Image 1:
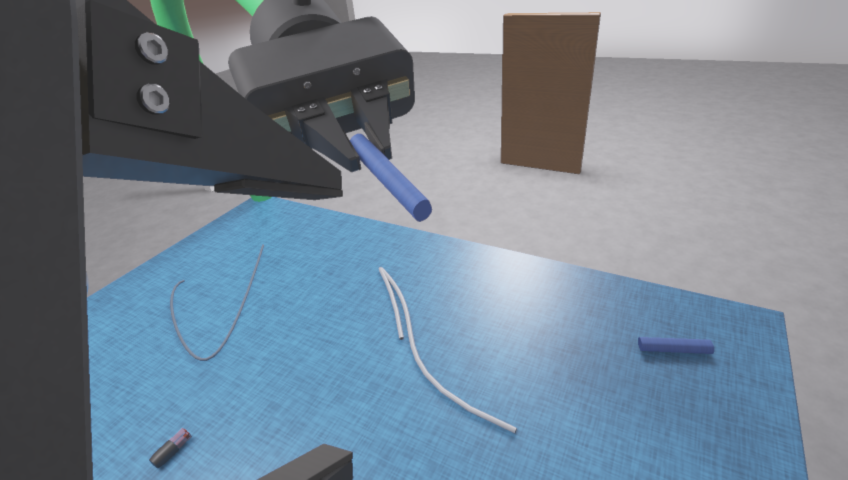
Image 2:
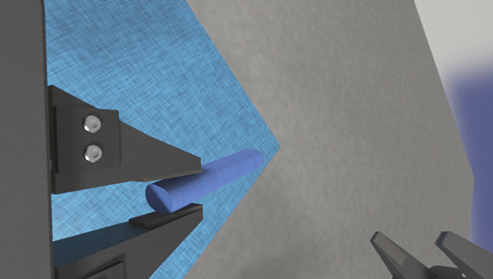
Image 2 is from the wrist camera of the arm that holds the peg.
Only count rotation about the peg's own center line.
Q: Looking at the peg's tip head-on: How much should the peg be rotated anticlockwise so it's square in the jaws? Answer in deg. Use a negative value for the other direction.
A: -13

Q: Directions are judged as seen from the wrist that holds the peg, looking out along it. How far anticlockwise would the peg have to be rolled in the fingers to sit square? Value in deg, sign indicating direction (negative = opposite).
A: 13

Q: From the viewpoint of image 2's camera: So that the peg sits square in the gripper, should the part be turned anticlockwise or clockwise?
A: Anticlockwise

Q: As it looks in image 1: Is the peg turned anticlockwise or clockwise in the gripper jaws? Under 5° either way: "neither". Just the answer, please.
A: Anticlockwise
